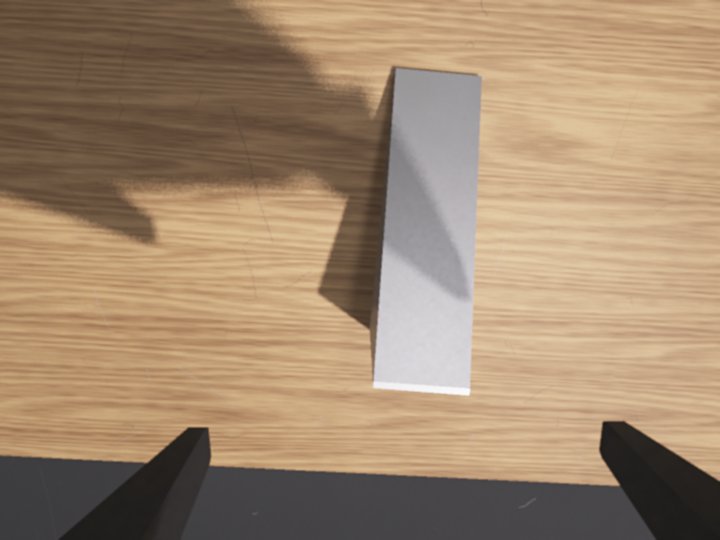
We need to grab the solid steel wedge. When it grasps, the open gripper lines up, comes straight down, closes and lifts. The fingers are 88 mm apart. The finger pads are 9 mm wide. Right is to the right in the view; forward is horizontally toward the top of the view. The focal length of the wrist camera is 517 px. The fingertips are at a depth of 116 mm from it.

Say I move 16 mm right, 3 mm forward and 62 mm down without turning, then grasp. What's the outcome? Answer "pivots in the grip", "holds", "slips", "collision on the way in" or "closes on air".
holds
